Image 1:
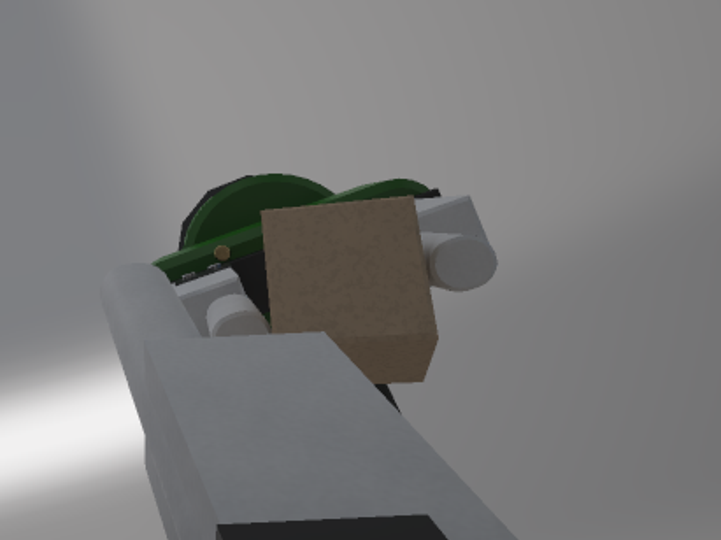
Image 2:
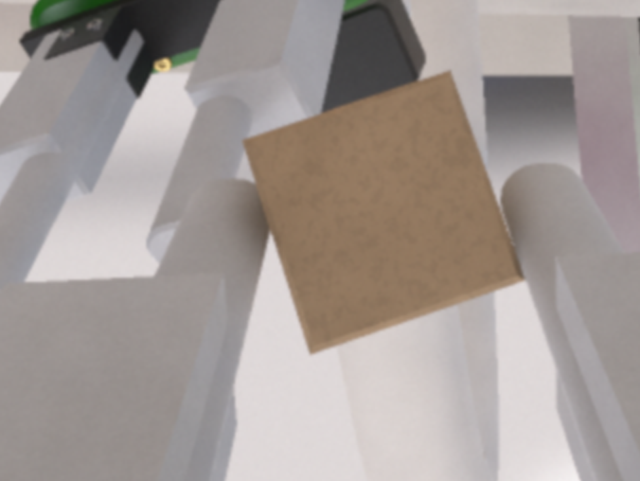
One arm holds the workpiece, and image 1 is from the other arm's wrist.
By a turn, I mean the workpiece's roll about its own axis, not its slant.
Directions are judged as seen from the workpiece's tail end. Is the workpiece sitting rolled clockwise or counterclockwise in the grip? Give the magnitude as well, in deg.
16° counterclockwise
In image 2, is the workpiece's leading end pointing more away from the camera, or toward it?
Away
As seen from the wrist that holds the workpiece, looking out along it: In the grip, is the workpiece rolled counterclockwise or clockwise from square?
Counterclockwise
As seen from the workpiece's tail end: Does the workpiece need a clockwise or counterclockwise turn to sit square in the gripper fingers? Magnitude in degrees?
16° clockwise
